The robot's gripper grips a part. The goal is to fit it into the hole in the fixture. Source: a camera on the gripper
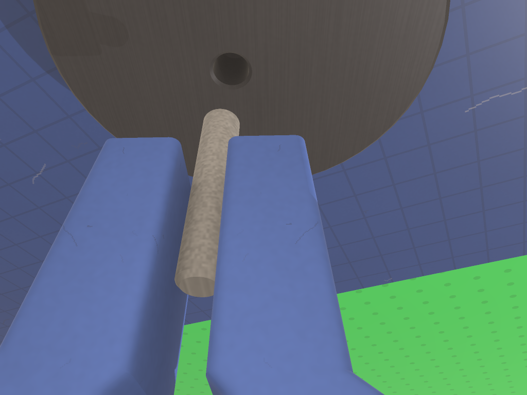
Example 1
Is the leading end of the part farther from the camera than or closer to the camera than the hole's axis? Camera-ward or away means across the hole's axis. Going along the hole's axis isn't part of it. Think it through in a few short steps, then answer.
Tip at (221, 121), hole at (230, 71)
Gap along the axis ≈ 18.5 mm
Pushed straight in, it lands at (230, 58)
Its miss has a component of 12.9 px closer to the camera
Scale that way ≈ 4.94 px/mm
Offset = 12.9 / 4.94 = 2.6 mm
So: Closer
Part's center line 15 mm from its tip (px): (212, 194)
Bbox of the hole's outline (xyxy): [212, 54, 248, 86]
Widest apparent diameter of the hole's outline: 36 px
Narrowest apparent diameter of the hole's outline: 32 px
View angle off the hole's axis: 31 deg
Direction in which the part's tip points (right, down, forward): [0.02, -0.74, 0.67]
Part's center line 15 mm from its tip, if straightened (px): (212, 194)
